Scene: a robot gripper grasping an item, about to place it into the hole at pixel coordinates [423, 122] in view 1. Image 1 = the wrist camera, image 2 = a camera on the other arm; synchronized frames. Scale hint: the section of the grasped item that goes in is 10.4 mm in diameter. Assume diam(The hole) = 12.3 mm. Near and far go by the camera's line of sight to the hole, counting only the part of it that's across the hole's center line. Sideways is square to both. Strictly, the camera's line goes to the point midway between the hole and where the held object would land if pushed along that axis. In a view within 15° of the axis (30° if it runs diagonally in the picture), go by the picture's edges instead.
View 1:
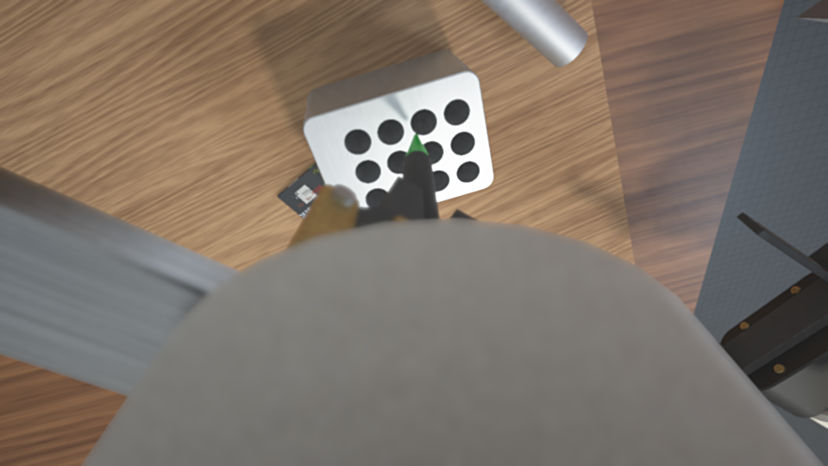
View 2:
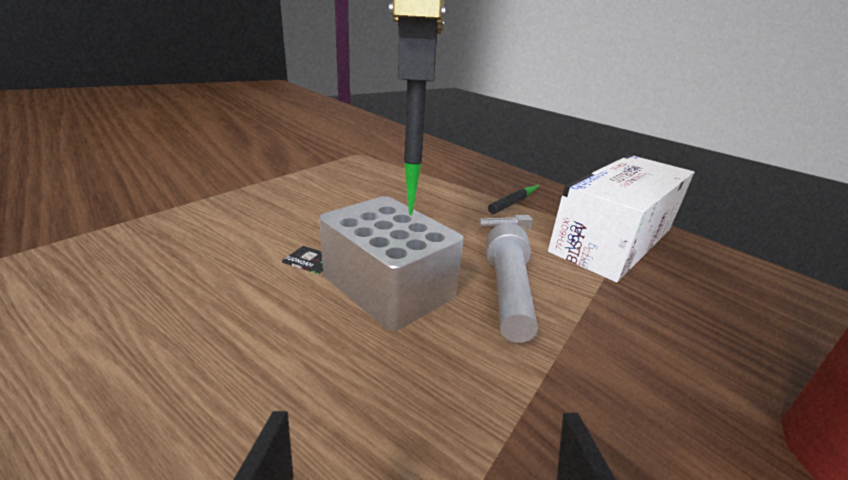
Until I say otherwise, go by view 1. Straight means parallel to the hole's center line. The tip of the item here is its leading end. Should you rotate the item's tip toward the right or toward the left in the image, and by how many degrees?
Toward the left, 6°

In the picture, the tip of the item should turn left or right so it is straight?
left

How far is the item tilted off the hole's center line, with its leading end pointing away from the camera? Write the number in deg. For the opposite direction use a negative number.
7

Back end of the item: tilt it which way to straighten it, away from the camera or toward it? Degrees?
Away from the camera, 7°

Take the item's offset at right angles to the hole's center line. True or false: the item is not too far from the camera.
False

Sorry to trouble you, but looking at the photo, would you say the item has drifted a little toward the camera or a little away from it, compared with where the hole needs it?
away
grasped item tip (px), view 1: (415, 136)
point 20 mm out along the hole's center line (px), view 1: (432, 139)
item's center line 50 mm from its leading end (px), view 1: (418, 183)
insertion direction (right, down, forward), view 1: [-0.15, -0.56, 0.82]
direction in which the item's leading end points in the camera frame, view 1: [-0.01, -0.51, 0.86]
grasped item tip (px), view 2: (410, 215)
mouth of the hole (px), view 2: (418, 227)
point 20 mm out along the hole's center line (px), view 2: (420, 198)
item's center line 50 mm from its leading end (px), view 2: (414, 133)
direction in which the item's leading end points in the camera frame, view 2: [-0.06, 0.93, 0.35]
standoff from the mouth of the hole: 7.2 mm
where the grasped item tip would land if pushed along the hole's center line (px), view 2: (409, 225)
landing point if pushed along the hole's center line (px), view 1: (413, 130)

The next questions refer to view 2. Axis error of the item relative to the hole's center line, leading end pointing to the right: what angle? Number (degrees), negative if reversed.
1
